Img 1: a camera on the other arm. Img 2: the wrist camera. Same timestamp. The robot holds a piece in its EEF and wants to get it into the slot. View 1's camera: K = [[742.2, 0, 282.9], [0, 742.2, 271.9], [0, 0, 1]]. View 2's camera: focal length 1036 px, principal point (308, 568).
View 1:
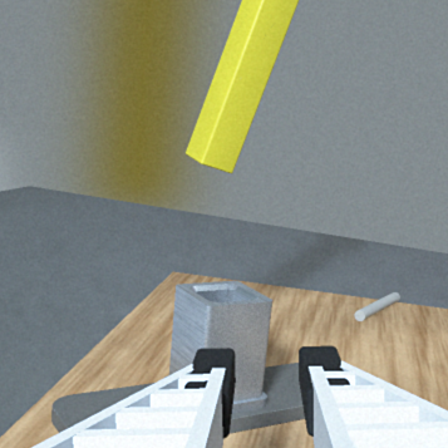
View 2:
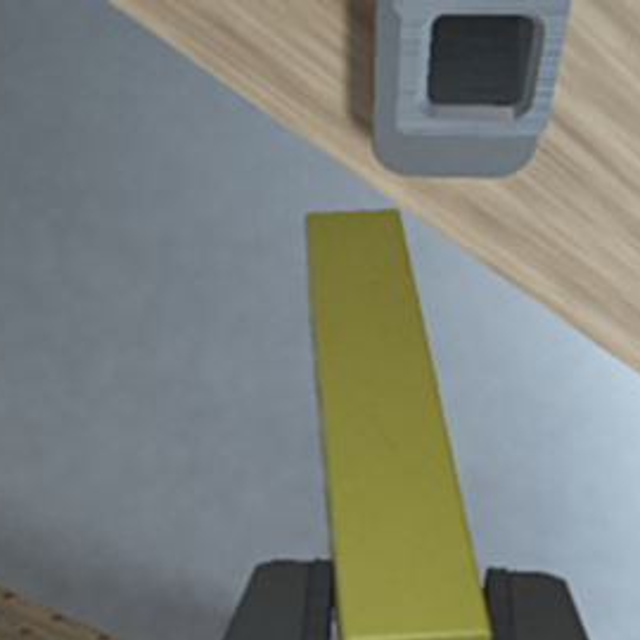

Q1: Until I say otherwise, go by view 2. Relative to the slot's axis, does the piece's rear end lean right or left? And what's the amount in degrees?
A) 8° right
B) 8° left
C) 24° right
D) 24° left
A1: A
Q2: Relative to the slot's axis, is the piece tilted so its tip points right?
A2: No
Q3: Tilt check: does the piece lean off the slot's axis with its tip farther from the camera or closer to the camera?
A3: Farther
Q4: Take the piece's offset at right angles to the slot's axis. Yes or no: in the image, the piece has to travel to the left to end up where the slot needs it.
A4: No
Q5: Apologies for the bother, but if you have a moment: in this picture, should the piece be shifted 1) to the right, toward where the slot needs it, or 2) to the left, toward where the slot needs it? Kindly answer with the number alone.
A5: 1
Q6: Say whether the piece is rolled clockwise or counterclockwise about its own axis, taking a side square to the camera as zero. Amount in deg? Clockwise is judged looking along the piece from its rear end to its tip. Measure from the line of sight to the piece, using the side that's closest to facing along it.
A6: Clockwise, 8°
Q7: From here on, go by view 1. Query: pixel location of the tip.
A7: (208, 163)
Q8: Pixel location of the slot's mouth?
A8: (223, 292)
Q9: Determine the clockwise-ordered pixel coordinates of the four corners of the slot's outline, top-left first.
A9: (192, 287), (232, 284), (256, 298), (214, 301)
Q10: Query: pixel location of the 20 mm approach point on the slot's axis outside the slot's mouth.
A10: (228, 240)
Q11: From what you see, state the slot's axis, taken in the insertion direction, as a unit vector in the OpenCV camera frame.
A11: [-0.11, 0.96, 0.25]
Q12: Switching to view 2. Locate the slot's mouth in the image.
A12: (478, 68)
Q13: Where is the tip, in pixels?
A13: (352, 252)
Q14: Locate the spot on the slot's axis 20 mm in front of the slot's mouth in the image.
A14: (479, 144)
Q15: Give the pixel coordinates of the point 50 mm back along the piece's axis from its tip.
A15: (382, 462)
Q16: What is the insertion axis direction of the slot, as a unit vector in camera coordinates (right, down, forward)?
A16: [0.07, -0.87, 0.48]
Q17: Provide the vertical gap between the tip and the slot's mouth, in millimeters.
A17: 46 mm
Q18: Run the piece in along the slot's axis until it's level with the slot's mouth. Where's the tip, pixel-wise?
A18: (365, 68)
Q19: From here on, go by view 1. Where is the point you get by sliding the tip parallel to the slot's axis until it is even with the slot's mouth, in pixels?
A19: (198, 278)
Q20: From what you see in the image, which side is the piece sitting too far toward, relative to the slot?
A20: The left
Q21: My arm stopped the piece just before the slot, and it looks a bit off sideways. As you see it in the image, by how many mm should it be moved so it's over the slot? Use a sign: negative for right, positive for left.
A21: -10 mm
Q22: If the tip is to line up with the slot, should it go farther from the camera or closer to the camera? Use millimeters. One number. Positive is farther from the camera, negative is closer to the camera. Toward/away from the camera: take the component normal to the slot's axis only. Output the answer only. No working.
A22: -17
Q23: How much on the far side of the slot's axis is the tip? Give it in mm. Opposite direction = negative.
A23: +17
